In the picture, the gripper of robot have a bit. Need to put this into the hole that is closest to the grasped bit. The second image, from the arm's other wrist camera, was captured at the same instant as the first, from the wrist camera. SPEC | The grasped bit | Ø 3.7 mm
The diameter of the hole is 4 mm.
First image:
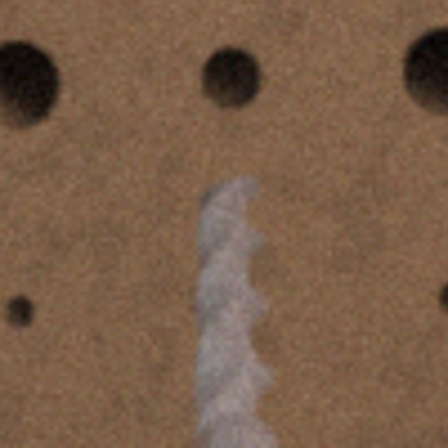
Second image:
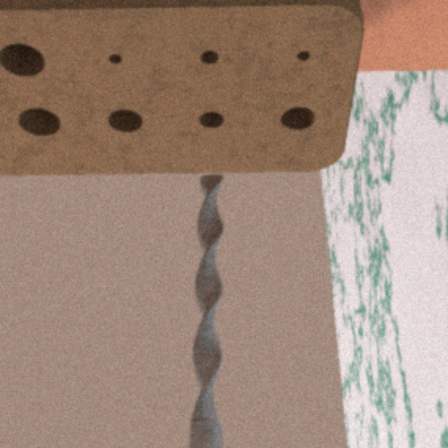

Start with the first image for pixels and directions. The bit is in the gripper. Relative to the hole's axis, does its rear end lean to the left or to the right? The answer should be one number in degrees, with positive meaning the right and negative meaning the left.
1

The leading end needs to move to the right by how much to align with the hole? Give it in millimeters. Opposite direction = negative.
0.0

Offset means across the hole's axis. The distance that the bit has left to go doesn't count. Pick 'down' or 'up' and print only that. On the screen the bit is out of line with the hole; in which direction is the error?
down

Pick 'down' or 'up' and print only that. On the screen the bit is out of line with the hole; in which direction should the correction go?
up

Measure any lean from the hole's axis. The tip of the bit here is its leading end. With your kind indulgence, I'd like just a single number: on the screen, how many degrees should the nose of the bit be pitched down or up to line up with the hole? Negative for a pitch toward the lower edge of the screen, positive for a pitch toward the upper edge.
-2°

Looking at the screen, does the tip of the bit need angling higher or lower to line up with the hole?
Lower
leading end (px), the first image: [229, 194]
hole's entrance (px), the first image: [231, 78]
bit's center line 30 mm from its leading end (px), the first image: [233, 404]
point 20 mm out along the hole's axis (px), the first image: [228, 160]
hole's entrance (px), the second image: [211, 119]
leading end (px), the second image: [211, 177]
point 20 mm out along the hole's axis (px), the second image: [211, 225]
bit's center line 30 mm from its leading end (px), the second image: [206, 378]
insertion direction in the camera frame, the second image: [0.00, -0.74, 0.67]
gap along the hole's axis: 14.0 mm
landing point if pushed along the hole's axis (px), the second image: [211, 105]
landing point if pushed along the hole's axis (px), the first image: [231, 133]
